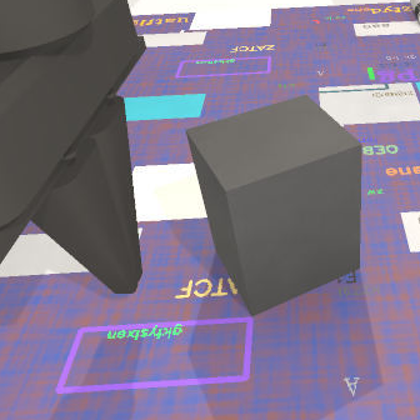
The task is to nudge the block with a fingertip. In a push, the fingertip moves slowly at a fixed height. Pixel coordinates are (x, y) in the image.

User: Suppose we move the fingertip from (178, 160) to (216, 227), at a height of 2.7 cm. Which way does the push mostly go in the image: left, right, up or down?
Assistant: down

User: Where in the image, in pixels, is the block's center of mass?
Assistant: (279, 204)

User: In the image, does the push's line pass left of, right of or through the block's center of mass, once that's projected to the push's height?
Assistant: Left of it

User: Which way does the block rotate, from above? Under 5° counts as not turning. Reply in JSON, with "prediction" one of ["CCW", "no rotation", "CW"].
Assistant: {"prediction": "CCW"}
